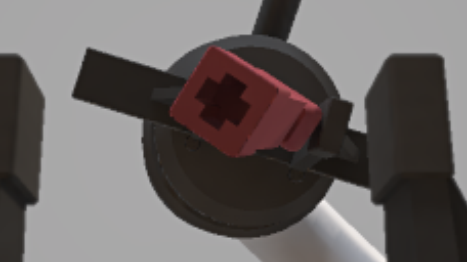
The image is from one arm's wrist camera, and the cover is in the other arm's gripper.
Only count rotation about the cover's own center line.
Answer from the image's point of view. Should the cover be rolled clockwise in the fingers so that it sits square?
no

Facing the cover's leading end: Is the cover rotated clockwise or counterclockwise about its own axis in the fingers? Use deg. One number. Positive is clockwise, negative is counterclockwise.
16

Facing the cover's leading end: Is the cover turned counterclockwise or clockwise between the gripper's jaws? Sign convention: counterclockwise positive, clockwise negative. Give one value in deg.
-16
